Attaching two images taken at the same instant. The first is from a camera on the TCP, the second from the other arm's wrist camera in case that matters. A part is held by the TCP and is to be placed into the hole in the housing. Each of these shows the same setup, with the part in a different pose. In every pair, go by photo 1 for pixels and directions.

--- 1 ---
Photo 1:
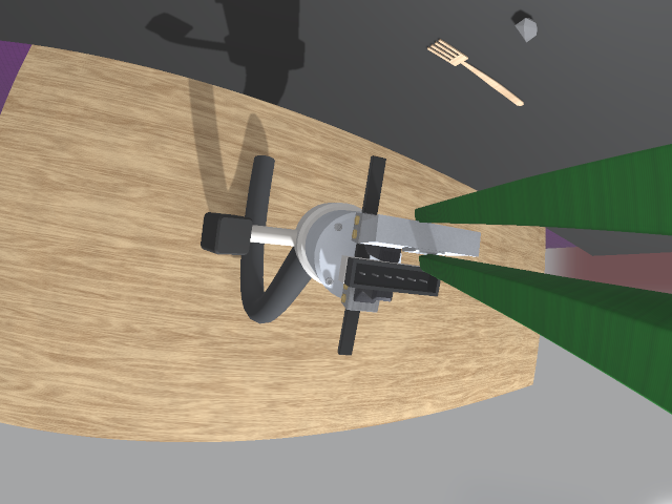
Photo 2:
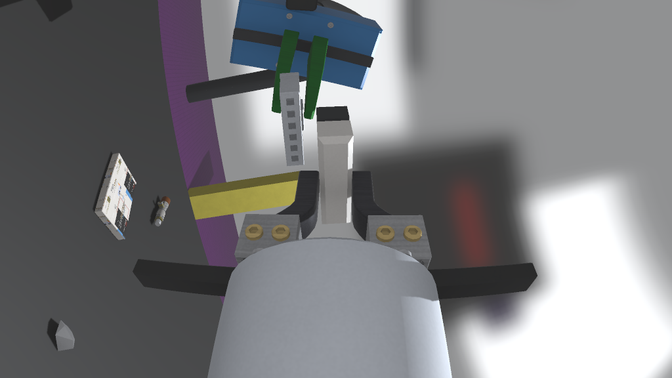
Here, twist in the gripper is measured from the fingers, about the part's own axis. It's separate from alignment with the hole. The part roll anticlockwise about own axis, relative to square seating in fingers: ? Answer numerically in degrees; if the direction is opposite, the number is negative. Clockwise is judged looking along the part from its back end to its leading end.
-15.2
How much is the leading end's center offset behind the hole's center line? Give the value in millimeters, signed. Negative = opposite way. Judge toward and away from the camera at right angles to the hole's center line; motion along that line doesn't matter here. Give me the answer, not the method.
-4.7
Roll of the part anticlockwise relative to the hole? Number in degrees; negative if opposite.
0.6
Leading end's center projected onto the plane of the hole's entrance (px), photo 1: [396, 238]

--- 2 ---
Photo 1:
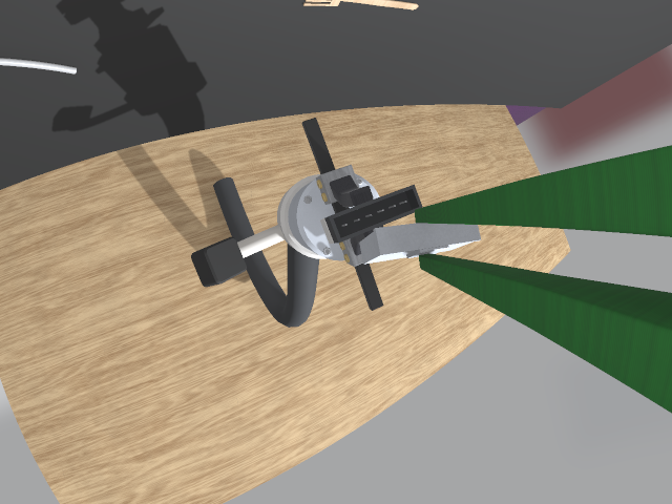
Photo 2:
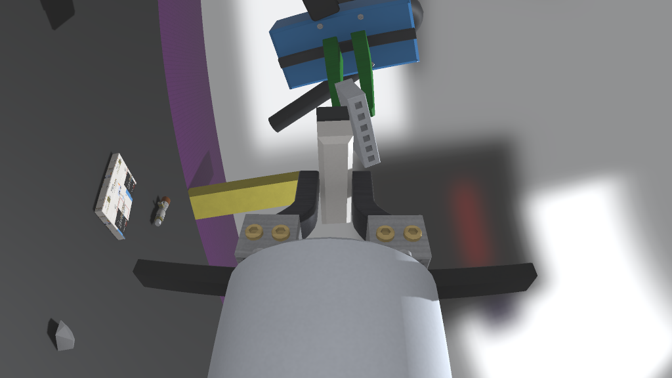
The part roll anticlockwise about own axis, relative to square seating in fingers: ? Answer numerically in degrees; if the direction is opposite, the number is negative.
-0.4
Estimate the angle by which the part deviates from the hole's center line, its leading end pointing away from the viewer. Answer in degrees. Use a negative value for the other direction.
-2.2
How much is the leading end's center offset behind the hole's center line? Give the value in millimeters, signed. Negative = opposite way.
4.7
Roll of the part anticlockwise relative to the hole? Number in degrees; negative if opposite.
-13.8
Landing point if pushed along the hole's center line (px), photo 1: [393, 246]

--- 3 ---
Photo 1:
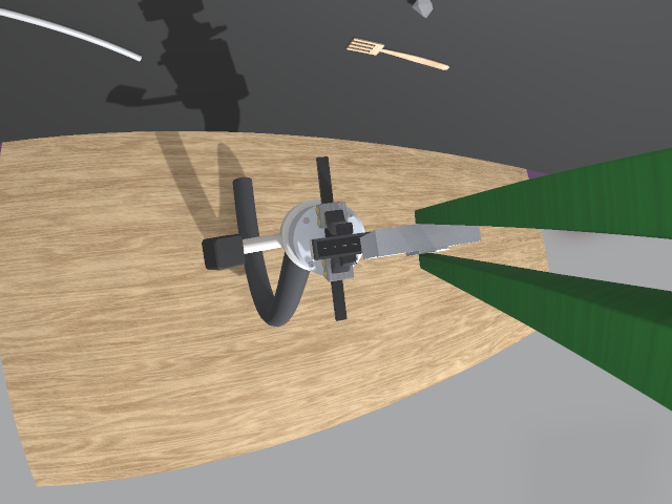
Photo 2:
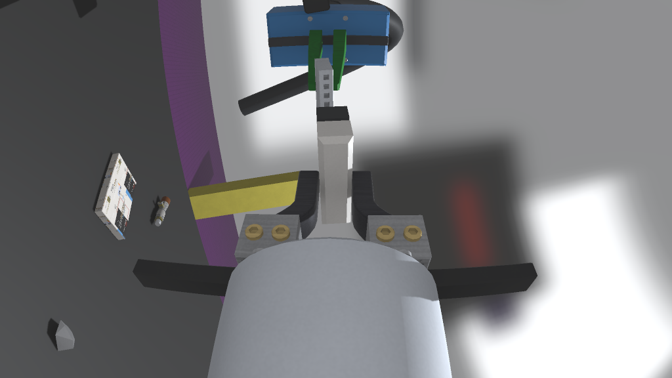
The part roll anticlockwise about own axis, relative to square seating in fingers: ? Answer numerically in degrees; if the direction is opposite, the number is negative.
-0.1
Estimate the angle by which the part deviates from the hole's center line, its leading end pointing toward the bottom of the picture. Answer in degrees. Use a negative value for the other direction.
5.3
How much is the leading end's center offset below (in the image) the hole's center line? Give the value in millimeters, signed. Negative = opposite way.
-0.6
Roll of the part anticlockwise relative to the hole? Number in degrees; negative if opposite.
0.0
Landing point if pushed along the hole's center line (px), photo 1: [362, 243]

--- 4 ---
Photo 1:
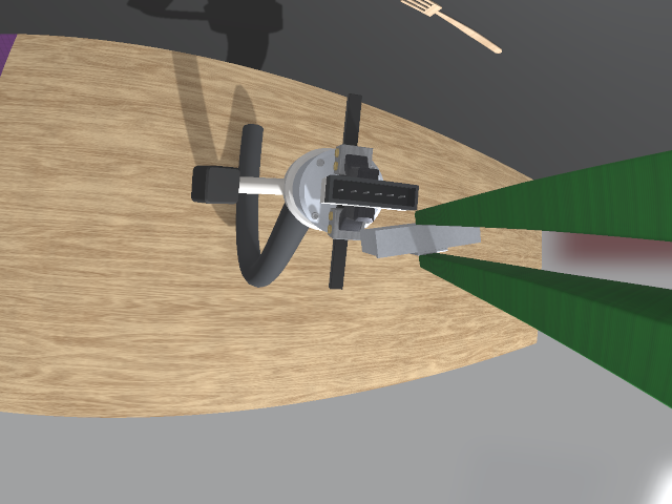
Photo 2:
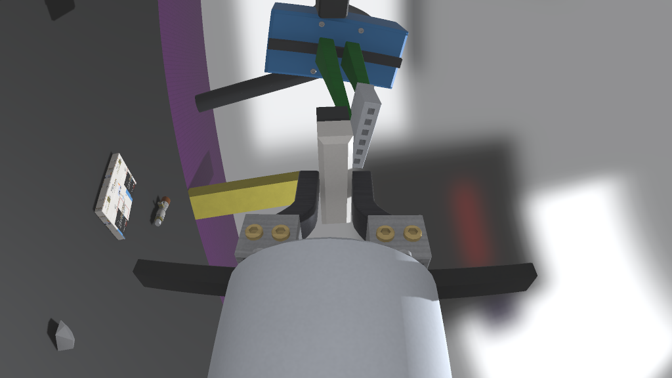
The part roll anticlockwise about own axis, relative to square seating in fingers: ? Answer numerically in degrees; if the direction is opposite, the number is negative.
0.0
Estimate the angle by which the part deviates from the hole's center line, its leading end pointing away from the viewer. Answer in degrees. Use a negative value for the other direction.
0.6
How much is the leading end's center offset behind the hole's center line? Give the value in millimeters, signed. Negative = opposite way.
6.2
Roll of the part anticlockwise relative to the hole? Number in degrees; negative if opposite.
11.2
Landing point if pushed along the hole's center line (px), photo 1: [388, 231]

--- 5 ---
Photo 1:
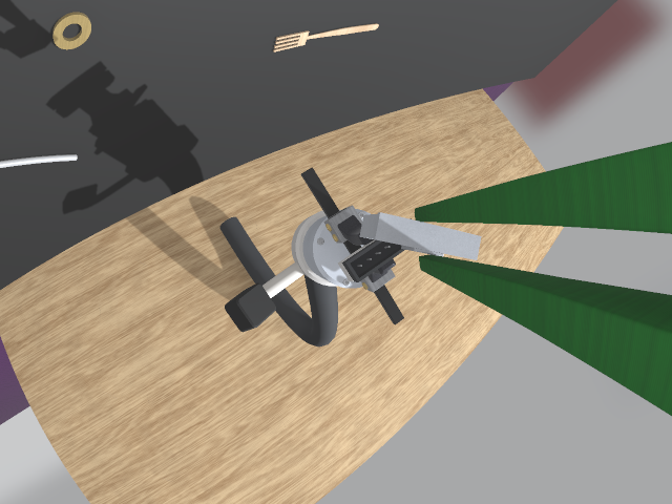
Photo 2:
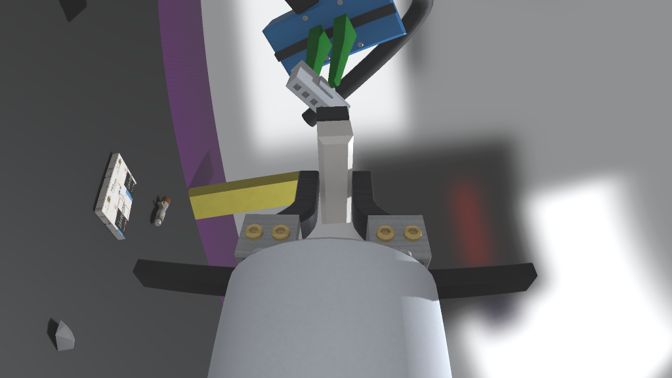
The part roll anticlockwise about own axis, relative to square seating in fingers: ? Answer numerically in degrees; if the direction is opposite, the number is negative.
-18.0
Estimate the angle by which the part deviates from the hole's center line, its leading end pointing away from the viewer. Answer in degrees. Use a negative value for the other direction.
0.0
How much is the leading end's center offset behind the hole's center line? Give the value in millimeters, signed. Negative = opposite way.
-3.6
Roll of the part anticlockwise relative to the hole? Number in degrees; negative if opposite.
-43.0
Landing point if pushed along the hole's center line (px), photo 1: [377, 242]

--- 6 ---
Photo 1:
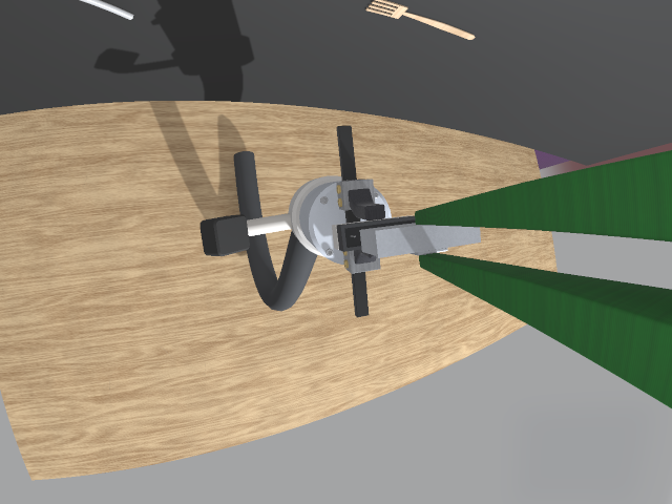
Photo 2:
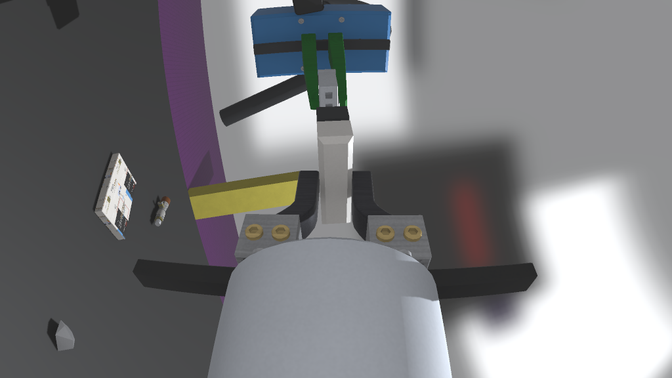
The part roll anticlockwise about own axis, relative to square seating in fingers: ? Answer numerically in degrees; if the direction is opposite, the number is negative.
0.0
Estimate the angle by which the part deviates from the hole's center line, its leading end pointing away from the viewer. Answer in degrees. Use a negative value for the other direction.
0.0
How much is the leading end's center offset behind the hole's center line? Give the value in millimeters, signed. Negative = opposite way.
0.0
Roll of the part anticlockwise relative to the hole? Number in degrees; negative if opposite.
0.0
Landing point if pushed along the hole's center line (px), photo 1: [386, 232]
